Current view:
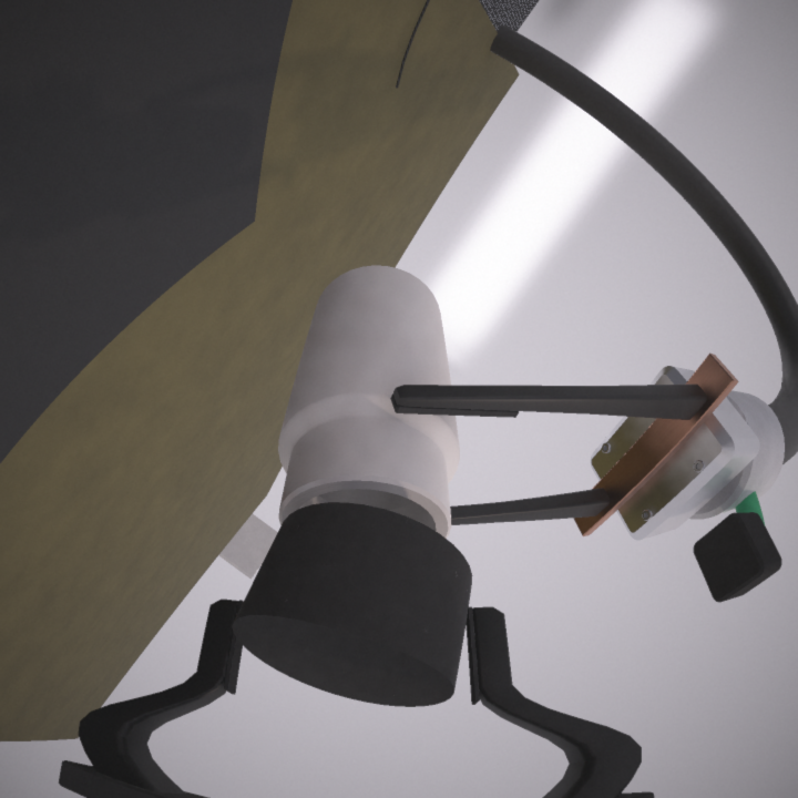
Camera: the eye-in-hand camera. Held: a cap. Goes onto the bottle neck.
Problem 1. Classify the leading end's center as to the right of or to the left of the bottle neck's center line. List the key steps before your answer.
Leading end at (372, 566), bottle neck at (364, 531)
Gap along the axis ≈ 9.4 mm
Pushed straight on, it lands at (374, 532)
Its miss has a component of 9.6 px to the right
Scale that way ≈ 4.12 px/mm
Offset = 9.6 / 4.12 = 2.3 mm
Answer: Right
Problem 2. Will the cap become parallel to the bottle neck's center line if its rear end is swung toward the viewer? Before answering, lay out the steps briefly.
If it were straight, the cap would be seen about 64° from end-on
It's seen about 60° from end-on
Its rear end leans 64 - 60 = 4° toward the viewer, so its leading end points away from the viewer
Answer: No
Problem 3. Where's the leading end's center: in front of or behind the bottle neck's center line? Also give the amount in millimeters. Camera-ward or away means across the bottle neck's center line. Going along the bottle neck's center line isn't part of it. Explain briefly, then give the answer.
Leading end at (372, 566), bottle neck at (364, 531)
Gap along the axis ≈ 9.4 mm
Pushed straight on, it lands at (374, 532)
Its miss has a component of 1.4 px away from the viewer
Scale that way ≈ 2.09 px/mm
Offset = 1.4 / 2.09 = 0.7 mm
Answer: Behind, 0.7 mm
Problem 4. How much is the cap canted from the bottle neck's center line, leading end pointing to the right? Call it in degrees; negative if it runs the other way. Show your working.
Leading end at (372, 566)
20 mm back along its center line: (348, 643)
If it were straight, that would be at (369, 648)
The difference has a component of 21.6 px to the left
At about 4.81 px/mm, that's 21.6 / 4.81 = 4.5 mm
Its rear end leans asin(4.5 / 20) = 13° that way, so its leading end points to the right
Answer: 13
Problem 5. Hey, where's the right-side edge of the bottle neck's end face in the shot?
(447, 533)
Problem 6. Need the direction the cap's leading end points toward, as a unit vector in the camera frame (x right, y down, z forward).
[0.22, -0.58, 0.78]
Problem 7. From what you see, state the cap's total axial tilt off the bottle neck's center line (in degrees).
14°
